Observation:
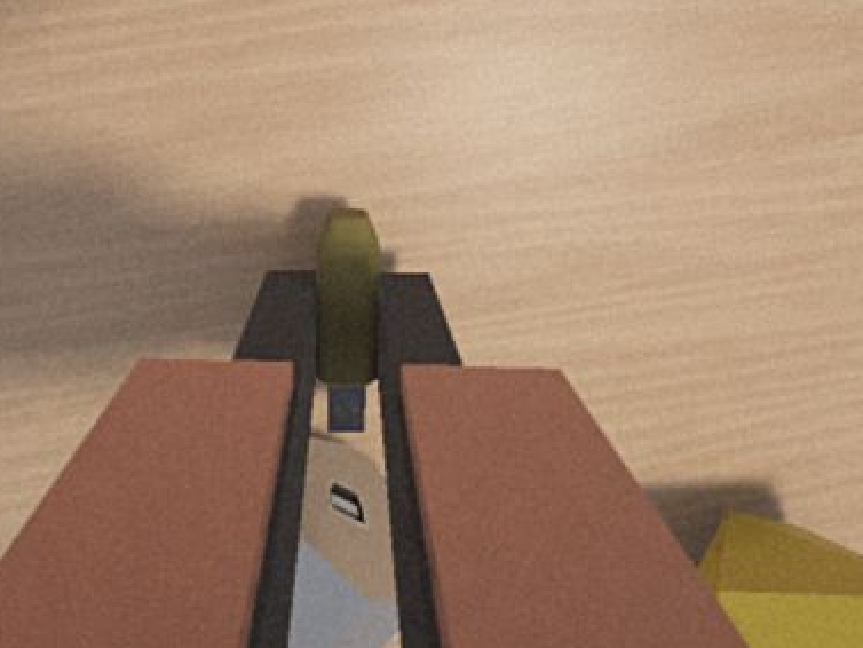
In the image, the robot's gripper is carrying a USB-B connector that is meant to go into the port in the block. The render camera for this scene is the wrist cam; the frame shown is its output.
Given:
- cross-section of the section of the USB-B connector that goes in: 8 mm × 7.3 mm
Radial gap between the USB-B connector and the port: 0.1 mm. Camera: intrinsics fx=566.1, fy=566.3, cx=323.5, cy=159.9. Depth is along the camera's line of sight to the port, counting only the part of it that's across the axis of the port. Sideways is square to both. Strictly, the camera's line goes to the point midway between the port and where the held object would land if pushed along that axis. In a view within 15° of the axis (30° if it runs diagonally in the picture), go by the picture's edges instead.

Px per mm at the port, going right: 5.3
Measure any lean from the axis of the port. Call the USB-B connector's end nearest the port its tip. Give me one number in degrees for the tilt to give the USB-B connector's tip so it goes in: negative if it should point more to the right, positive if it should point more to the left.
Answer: +30°
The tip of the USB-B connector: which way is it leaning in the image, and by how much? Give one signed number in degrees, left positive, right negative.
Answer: -30°
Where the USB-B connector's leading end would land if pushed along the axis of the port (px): (318, 459)
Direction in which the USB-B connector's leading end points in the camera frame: [0.00, 0.98, 0.18]
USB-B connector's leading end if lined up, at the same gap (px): (375, 463)
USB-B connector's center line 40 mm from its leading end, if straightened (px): (455, 275)
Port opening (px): (346, 501)
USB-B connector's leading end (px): (346, 422)
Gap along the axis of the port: 11 mm
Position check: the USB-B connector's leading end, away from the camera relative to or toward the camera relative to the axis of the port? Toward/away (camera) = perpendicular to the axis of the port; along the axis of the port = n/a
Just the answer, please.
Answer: Away
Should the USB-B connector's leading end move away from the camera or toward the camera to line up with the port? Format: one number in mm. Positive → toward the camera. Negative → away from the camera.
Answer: 4
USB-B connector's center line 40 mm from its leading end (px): (347, 244)
